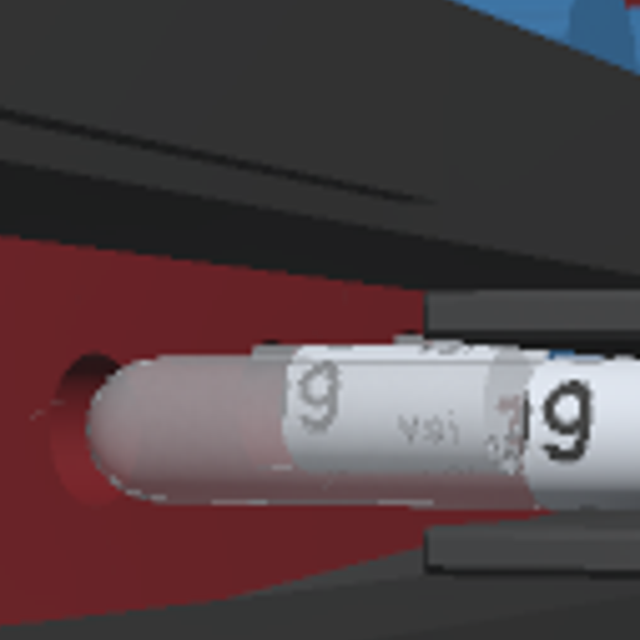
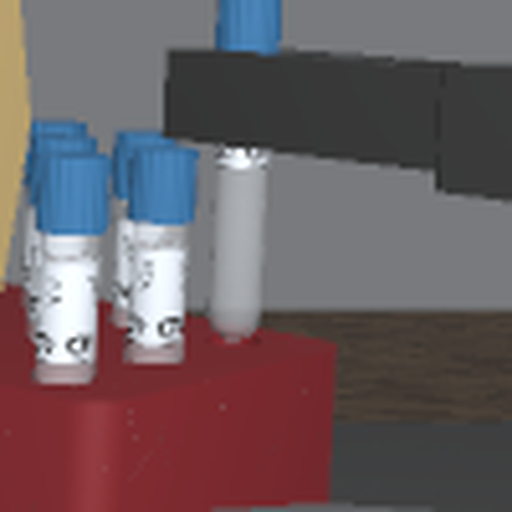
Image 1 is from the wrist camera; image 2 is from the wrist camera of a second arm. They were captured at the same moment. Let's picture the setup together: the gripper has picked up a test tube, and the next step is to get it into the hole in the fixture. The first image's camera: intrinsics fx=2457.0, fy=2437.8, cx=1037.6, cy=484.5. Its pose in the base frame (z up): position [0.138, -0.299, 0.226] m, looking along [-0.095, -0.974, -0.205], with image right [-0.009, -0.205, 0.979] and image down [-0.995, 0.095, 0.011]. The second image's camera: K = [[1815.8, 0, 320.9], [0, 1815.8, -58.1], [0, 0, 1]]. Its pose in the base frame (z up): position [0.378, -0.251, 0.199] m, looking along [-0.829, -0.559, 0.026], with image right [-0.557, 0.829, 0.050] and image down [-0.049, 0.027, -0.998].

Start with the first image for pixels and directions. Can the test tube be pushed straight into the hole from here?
Yes. It's lined up and straight, so slide it straight in.
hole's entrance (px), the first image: (96, 429)
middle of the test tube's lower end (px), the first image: (99, 429)
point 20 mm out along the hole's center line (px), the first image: (399, 432)
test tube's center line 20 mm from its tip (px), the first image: (403, 432)
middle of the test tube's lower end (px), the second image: (232, 339)
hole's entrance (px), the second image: (232, 340)
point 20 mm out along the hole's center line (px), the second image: (239, 222)
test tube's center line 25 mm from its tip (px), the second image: (240, 191)
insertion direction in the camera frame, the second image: [-0.05, 1.00, -0.03]
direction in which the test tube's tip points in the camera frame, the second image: [-0.05, 1.00, -0.03]
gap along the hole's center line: 0.0 cm
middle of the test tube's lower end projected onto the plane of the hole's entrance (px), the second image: (232, 340)
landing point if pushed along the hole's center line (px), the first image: (97, 429)
